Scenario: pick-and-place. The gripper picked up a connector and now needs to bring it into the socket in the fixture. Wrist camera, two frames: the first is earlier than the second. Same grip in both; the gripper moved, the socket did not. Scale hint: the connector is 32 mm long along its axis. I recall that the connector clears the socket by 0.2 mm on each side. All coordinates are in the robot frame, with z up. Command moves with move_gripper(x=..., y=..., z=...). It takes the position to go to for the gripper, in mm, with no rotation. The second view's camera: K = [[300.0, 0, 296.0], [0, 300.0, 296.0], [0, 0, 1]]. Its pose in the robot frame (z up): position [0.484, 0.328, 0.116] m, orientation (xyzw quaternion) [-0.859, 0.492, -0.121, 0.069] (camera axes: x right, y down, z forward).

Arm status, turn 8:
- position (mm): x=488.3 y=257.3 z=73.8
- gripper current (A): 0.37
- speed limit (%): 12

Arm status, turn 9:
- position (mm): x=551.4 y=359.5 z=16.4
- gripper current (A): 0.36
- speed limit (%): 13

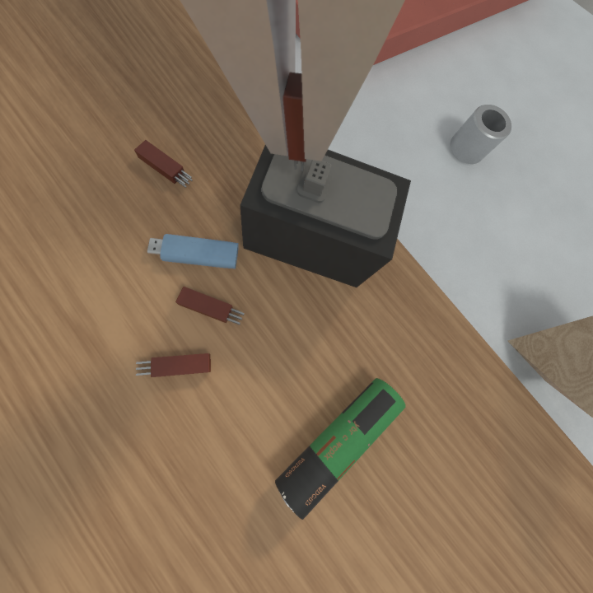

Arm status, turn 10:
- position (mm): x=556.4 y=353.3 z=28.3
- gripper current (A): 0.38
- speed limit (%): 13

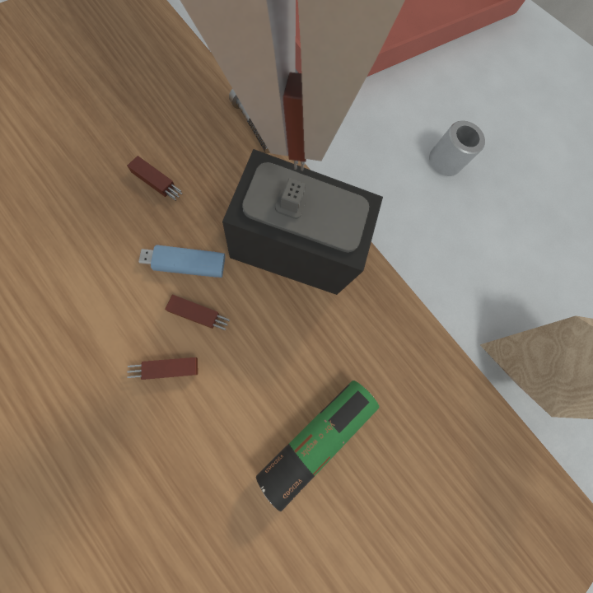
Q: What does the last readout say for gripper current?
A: 0.38 A
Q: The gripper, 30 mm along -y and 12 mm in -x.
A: move_gripper(x=544.4, y=323.3, z=28.3)
